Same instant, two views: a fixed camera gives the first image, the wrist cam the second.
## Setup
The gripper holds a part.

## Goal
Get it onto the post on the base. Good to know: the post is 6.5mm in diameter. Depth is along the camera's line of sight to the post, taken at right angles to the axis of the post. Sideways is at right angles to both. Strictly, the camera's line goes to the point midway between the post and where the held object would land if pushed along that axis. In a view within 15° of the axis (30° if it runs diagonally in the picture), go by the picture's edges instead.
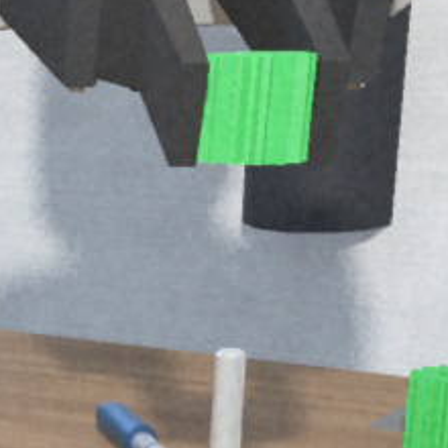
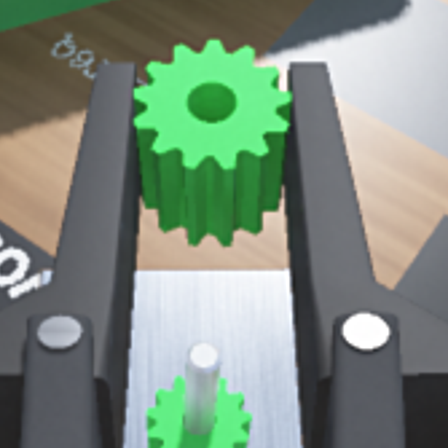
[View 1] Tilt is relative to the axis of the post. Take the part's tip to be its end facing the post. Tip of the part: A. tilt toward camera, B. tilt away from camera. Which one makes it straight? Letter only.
B

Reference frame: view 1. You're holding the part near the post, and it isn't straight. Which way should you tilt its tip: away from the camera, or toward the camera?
away

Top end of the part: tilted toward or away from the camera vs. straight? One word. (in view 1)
away

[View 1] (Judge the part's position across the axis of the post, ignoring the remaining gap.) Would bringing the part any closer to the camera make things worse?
Yes

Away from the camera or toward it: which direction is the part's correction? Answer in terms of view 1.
Away from the camera.

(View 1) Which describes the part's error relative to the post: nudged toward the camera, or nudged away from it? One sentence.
It's nudged toward the camera.

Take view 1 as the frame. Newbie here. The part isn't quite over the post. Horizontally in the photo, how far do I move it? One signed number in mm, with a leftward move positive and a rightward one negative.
+1.6 mm

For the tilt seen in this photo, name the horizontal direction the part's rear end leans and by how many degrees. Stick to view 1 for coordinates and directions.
Right, 2°
